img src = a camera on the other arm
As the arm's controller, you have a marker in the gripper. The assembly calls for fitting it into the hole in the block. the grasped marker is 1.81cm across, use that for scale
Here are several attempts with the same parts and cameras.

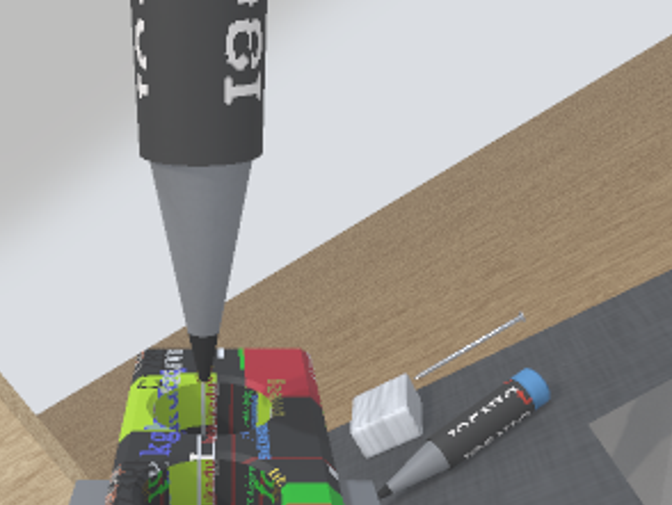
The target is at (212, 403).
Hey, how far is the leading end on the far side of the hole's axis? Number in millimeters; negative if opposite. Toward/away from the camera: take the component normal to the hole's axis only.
-0.8
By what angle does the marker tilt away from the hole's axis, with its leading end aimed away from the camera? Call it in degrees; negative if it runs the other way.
0
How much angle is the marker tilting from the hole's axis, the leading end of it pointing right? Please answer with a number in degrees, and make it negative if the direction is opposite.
0
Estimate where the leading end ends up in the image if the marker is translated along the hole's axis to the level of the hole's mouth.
(204, 405)

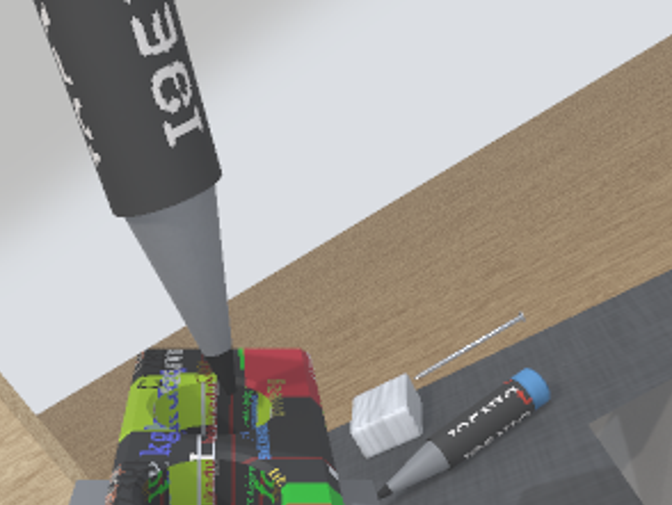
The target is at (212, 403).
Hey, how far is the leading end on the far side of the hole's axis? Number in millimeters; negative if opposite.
3.4
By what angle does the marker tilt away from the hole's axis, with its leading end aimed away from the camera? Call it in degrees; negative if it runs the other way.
2
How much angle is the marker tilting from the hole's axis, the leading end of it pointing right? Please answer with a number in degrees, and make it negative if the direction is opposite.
17
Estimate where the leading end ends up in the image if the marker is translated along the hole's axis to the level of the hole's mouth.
(231, 394)

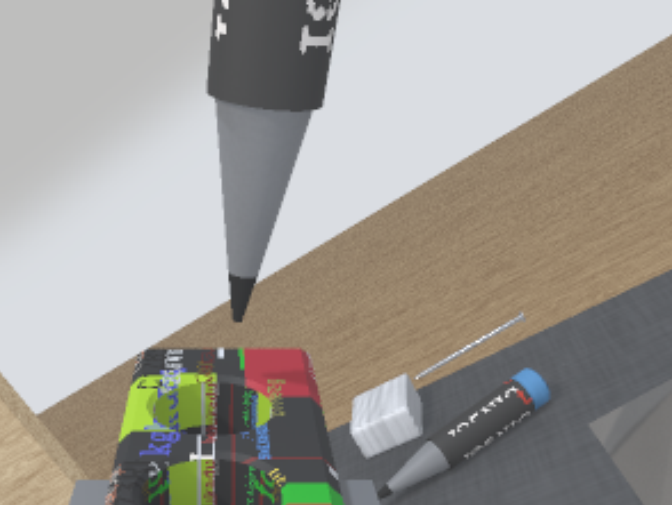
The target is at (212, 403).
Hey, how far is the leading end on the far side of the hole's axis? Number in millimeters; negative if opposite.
12.0
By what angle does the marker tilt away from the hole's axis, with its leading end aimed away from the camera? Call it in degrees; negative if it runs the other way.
2
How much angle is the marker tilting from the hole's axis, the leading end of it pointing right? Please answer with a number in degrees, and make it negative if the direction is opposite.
-6
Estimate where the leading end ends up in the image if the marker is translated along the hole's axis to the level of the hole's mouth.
(236, 374)

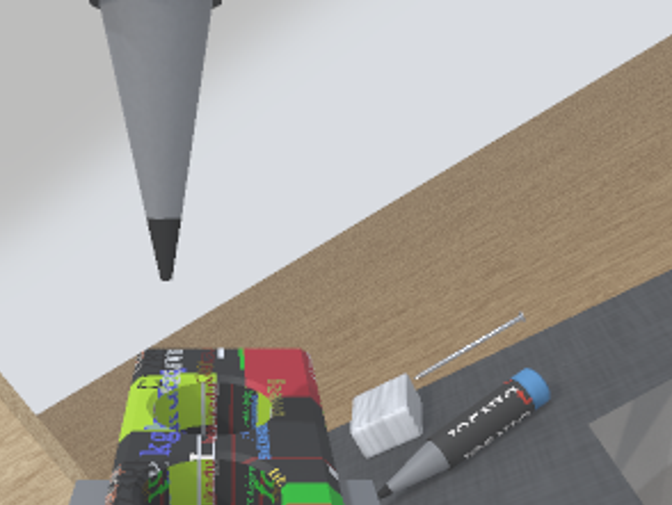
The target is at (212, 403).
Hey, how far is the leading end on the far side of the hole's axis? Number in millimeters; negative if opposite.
-3.8
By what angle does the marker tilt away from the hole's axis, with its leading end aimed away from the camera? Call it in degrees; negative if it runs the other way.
-11
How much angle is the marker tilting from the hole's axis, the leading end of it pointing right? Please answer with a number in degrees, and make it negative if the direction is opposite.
0
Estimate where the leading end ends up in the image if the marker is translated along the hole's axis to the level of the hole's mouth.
(172, 413)

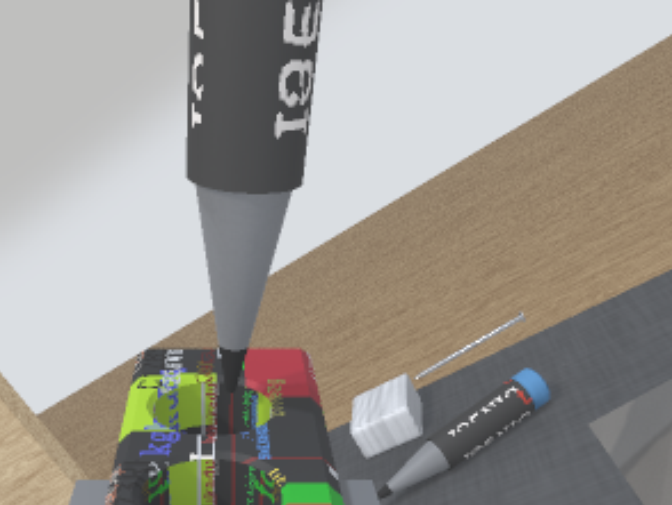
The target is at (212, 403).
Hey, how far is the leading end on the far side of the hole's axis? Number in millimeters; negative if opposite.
3.7
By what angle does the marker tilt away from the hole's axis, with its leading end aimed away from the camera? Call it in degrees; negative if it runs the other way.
1
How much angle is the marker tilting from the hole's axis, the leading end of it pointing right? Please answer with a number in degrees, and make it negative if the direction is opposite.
-3
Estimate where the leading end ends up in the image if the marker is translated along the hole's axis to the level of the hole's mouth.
(230, 393)

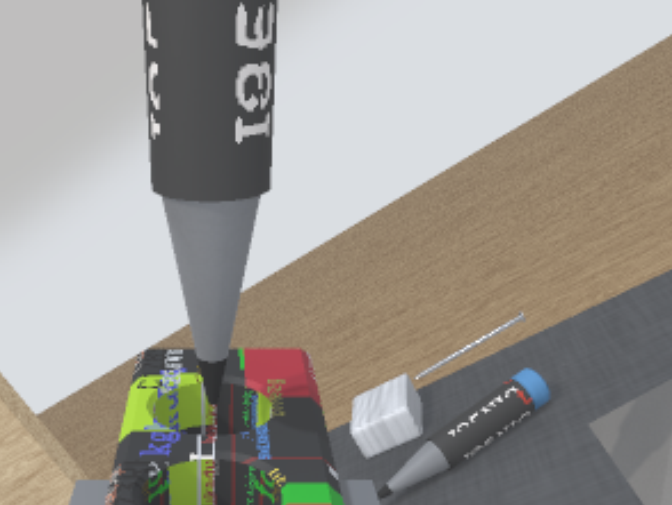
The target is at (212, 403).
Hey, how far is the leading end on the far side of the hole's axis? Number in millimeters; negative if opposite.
0.0
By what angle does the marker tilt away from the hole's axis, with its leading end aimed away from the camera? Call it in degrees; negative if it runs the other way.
0
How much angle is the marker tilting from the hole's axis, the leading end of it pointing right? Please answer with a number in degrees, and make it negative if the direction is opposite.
0
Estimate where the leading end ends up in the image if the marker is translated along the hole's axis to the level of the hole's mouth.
(212, 403)

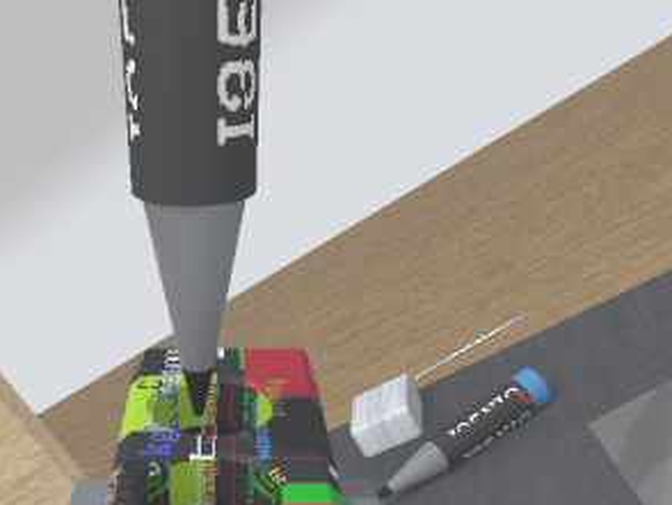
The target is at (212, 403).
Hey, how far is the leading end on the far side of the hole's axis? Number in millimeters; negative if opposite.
-5.8
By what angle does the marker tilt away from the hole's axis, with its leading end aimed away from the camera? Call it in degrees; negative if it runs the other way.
0
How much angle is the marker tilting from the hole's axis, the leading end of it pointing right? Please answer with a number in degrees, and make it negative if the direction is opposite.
0
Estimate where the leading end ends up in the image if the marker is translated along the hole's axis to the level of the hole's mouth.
(198, 418)

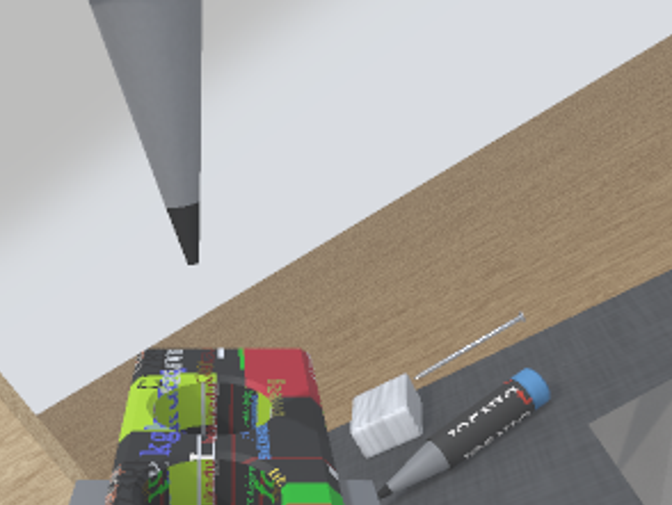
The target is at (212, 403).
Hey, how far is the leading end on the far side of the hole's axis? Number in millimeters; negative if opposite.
-1.5
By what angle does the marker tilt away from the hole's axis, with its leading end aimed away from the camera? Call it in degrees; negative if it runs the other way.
-3
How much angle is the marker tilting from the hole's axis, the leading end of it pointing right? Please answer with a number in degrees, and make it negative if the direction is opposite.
9
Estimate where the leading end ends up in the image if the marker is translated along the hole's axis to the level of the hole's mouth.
(196, 407)
